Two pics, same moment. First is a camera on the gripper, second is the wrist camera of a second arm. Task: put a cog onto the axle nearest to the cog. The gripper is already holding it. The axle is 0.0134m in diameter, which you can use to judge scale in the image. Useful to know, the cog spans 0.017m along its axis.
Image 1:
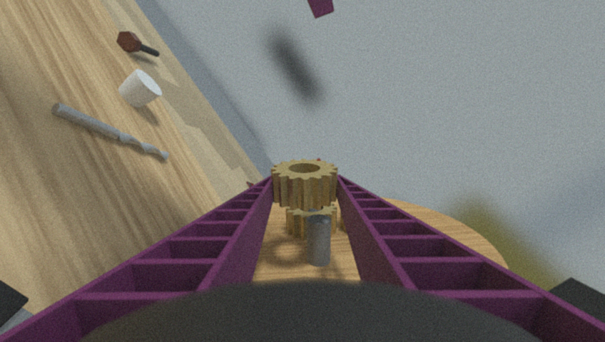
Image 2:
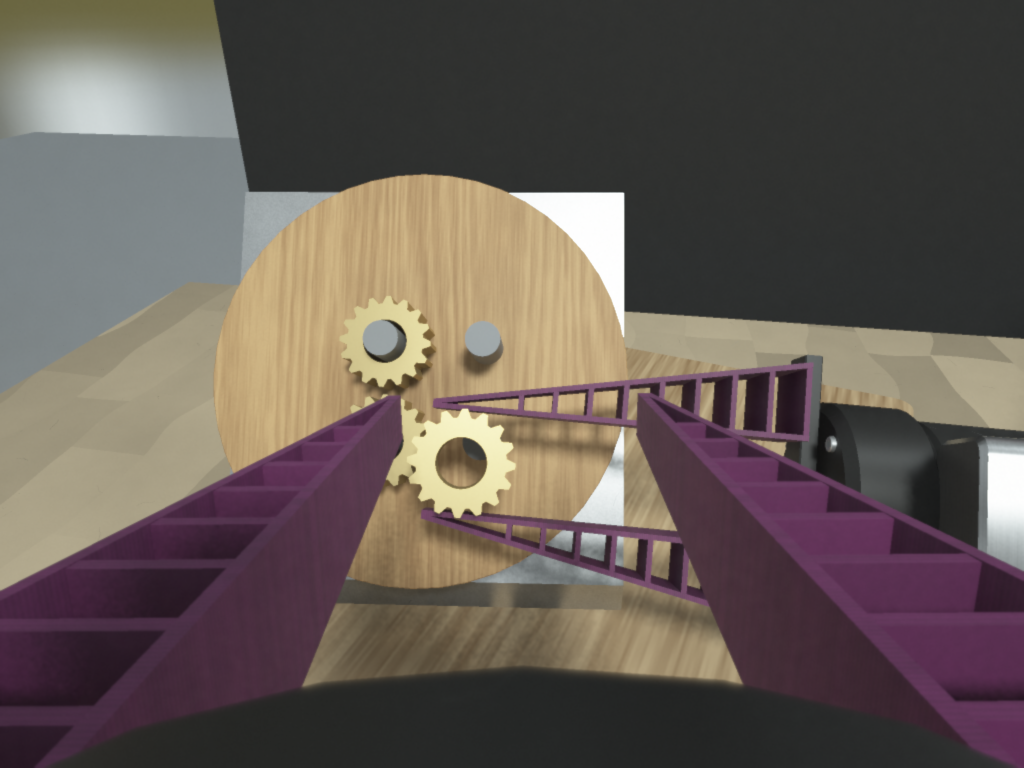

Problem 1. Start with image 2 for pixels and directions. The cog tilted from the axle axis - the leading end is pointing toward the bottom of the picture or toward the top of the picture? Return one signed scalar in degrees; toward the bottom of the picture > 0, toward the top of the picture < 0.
-0.2
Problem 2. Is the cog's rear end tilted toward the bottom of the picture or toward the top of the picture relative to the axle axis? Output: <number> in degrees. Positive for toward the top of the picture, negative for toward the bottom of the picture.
-0.2
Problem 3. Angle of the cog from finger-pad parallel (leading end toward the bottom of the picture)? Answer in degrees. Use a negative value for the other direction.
0.2
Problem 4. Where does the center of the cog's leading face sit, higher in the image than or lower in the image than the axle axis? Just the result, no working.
Lower
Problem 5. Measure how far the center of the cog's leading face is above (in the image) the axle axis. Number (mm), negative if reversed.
-7.2
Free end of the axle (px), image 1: (318, 219)
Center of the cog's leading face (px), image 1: (304, 196)
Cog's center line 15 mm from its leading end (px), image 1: (304, 171)
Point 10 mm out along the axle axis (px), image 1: (318, 201)
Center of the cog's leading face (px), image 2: (462, 462)
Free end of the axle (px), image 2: (480, 442)
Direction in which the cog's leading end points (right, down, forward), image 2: [-0.05, 0.09, 0.99]
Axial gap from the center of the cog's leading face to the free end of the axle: 11.5 mm
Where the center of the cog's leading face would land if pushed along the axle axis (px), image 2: (465, 461)
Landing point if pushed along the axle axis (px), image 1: (304, 215)
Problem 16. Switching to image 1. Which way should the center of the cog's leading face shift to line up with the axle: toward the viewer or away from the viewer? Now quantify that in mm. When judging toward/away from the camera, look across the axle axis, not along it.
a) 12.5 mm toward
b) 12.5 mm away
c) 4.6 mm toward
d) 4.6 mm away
c
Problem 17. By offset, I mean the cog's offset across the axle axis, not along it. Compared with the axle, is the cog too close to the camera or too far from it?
Too far
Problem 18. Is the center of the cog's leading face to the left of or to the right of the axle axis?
Left
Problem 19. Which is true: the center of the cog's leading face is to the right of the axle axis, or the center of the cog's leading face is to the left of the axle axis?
Left
